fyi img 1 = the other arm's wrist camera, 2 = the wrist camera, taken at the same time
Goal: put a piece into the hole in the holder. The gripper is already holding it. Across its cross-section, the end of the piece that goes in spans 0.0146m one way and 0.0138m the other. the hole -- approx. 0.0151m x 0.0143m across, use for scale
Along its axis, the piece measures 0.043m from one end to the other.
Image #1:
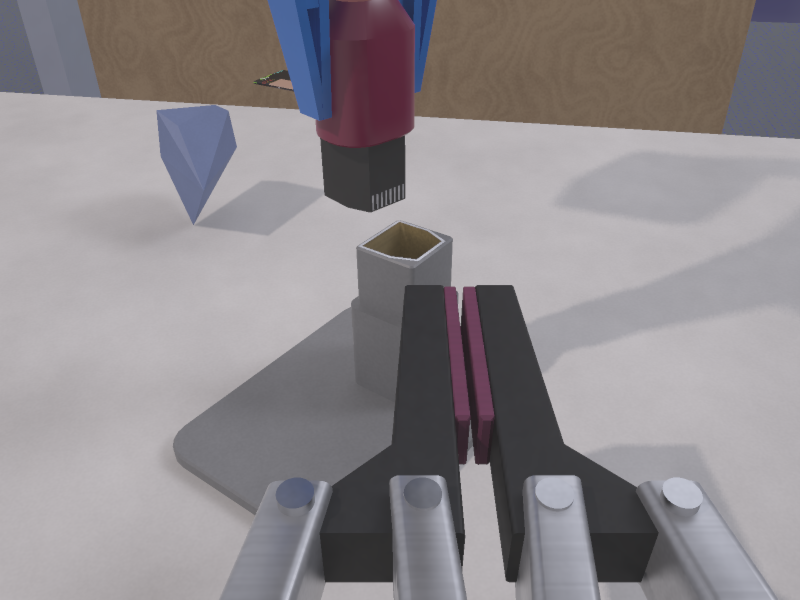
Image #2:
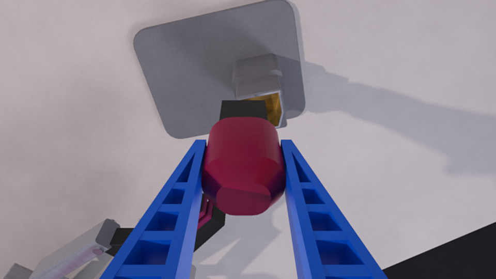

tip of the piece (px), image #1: (368, 196)
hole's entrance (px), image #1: (404, 241)
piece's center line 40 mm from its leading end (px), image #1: (361, 9)
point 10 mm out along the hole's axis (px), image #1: (404, 203)
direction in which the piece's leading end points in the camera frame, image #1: [0.01, 0.83, 0.56]
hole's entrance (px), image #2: (262, 112)
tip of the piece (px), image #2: (243, 118)
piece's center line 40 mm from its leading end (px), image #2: (243, 192)
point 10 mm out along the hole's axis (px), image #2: (263, 124)
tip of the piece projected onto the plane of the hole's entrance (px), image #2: (243, 102)
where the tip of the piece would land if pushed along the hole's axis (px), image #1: (370, 245)

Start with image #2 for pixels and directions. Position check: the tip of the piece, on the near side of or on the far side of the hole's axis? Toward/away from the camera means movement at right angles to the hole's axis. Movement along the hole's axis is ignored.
near side

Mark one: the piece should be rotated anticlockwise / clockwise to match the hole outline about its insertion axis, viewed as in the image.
anticlockwise

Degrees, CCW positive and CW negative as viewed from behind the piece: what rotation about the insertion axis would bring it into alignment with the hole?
12.0°

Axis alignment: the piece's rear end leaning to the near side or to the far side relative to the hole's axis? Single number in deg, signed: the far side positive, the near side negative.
0.0

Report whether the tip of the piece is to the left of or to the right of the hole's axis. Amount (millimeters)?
left, 7.0 mm

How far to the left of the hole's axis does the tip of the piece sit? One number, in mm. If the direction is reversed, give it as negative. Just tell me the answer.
+7.0

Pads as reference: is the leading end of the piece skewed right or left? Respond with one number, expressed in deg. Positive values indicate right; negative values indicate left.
0.0
